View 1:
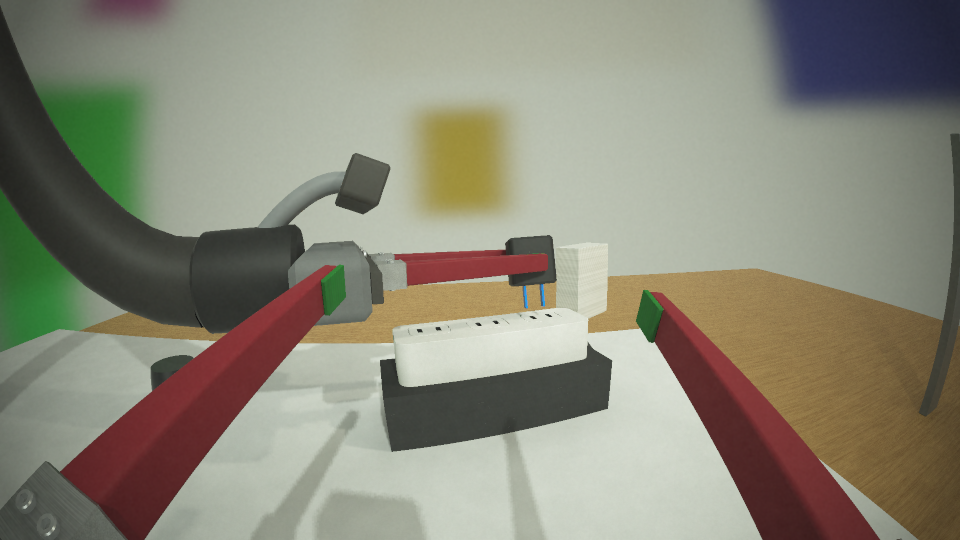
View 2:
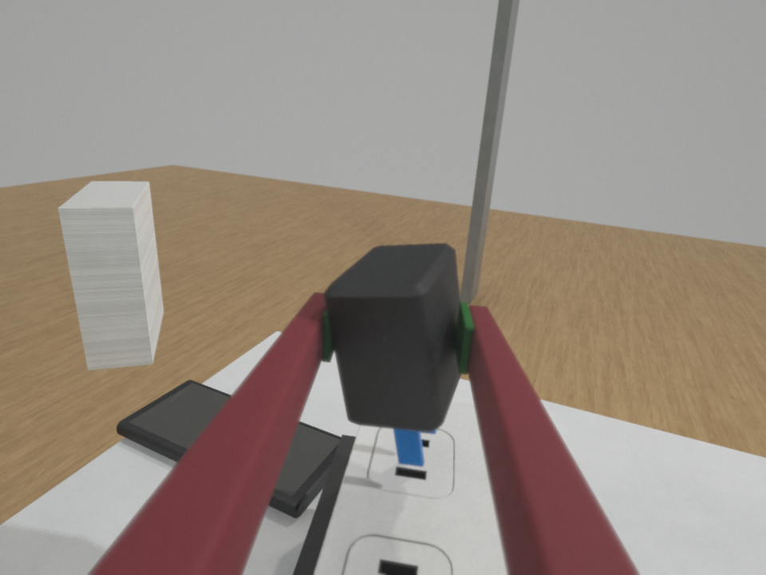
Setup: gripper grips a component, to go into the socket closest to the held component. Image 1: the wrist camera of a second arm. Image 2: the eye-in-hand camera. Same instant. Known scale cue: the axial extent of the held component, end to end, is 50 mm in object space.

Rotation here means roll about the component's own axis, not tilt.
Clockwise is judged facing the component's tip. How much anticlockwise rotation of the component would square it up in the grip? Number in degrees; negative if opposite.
-16
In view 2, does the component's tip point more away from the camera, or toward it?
away
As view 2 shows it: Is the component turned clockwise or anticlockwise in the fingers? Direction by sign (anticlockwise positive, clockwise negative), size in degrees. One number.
-16
